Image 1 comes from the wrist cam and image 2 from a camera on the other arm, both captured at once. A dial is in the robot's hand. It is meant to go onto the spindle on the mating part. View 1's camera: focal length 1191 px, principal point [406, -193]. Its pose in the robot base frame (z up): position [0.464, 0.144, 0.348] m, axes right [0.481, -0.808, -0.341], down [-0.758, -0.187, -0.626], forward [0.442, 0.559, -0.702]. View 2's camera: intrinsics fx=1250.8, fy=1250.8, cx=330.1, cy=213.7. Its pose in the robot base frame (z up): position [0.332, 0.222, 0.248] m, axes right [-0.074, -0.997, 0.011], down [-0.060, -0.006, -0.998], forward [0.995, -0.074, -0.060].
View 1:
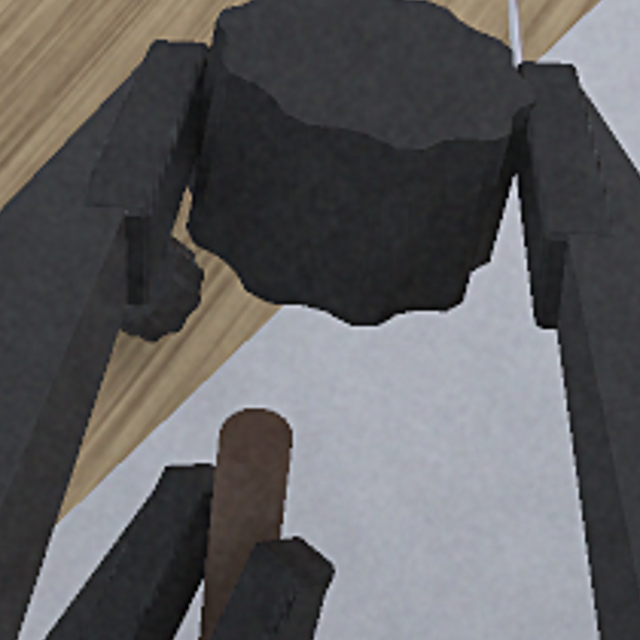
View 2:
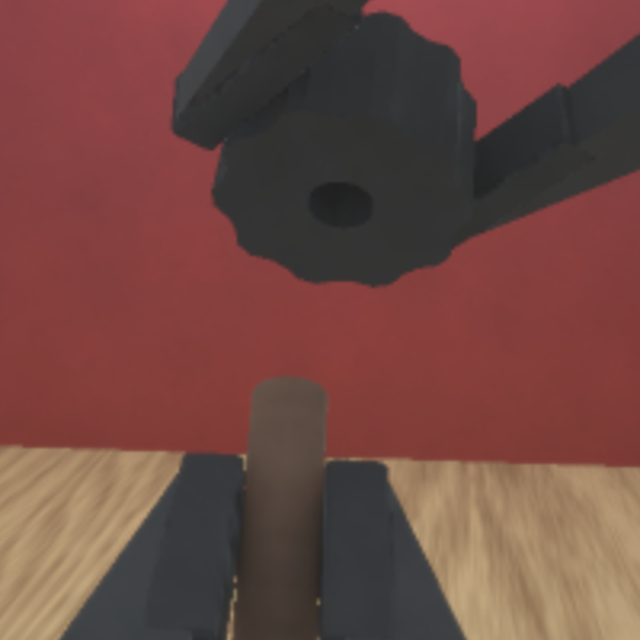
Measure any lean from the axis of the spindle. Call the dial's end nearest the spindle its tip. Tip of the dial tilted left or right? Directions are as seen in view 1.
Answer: Left
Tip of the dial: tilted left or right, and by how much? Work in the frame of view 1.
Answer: Left by 6°
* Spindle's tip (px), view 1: [256, 436]
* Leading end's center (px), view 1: [337, 214]
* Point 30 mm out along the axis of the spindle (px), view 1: [282, 195]
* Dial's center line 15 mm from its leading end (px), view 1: [369, 83]
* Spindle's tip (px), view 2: [289, 395]
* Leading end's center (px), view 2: [341, 205]
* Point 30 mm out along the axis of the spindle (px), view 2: [304, 176]
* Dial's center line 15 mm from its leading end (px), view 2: [352, 120]
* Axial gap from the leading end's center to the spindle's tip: 28.5 mm
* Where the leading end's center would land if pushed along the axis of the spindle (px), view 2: [332, 414]
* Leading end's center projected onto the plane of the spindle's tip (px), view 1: [309, 442]
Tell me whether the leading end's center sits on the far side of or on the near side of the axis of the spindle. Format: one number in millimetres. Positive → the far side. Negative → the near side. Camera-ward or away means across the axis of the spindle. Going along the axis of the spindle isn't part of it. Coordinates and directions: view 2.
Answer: 3.4
